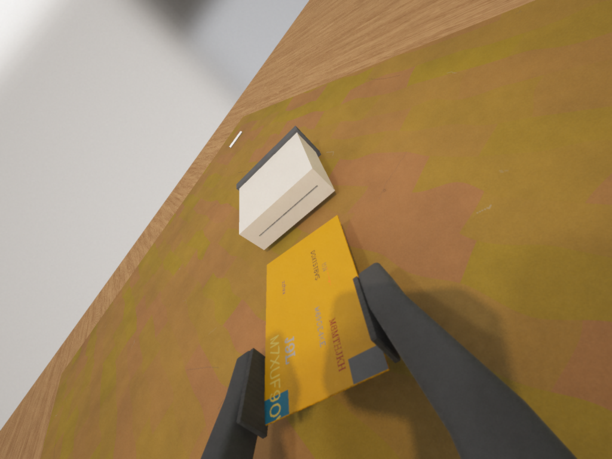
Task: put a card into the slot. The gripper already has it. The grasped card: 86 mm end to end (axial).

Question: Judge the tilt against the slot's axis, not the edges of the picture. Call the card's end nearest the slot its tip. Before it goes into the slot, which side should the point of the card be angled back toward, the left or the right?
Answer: It should be angled back toward the left.
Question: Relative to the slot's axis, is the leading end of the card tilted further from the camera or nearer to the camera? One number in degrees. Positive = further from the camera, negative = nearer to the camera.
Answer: 2.6
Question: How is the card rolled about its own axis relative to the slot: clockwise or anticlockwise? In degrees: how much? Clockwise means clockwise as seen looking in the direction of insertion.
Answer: 2.4° clockwise
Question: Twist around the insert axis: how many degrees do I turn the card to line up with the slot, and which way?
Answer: 2.4°, counterclockwise
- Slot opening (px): (287, 212)
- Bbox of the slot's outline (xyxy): [259, 186, 317, 235]
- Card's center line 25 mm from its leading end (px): (304, 272)
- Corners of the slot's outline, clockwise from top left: (259, 234), (315, 186), (317, 187), (261, 235)
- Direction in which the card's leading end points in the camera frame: [-0.10, -0.60, 0.79]
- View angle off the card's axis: 39.7°
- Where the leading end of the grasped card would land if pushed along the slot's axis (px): (293, 211)
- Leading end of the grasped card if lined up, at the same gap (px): (294, 242)
